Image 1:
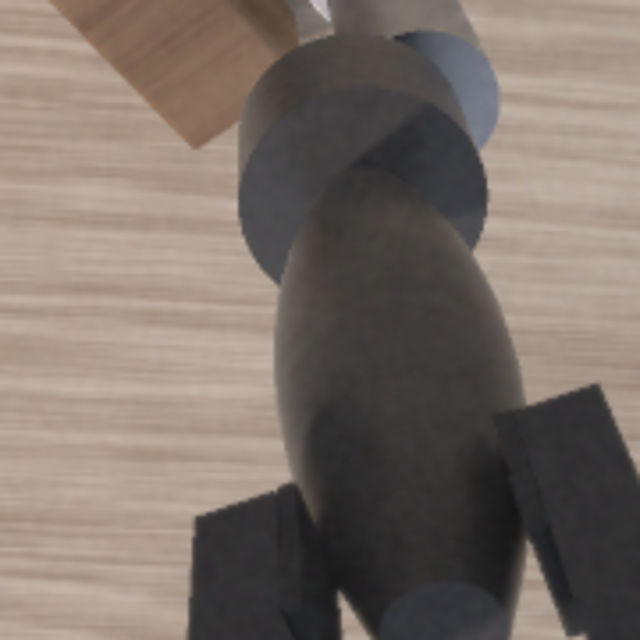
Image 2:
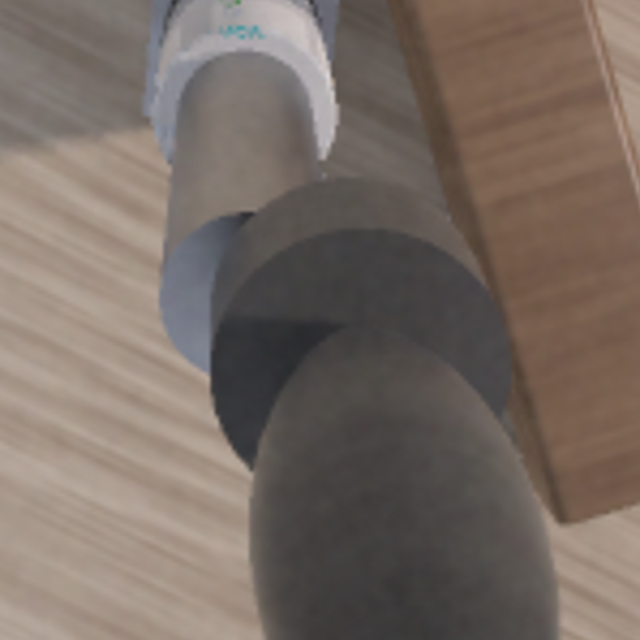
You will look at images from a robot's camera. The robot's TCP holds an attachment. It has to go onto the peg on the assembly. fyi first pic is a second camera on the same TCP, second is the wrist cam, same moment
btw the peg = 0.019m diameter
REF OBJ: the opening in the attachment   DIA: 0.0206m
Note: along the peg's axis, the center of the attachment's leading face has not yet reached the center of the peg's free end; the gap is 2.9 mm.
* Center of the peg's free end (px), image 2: [251, 299]

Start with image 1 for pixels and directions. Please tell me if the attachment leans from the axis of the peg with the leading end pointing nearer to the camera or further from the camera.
Nearer

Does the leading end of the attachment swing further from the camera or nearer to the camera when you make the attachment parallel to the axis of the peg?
Further
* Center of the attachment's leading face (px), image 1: [351, 139]
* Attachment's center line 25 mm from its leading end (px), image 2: [367, 406]
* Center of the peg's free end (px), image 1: [423, 103]
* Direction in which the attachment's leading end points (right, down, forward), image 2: [-0.01, -0.23, 0.97]
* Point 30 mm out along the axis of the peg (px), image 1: [456, 204]
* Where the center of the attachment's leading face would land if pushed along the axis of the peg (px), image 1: [349, 130]

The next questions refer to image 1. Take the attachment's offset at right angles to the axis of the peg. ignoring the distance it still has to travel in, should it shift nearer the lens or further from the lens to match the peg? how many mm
nearer the lens, 1 mm

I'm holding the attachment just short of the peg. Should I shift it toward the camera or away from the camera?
I should shift it toward the camera.
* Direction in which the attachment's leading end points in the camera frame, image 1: [-0.01, -0.32, 0.95]
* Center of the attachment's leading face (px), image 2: [346, 309]
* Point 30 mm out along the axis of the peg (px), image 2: [255, 430]
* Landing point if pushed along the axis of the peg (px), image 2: [345, 299]
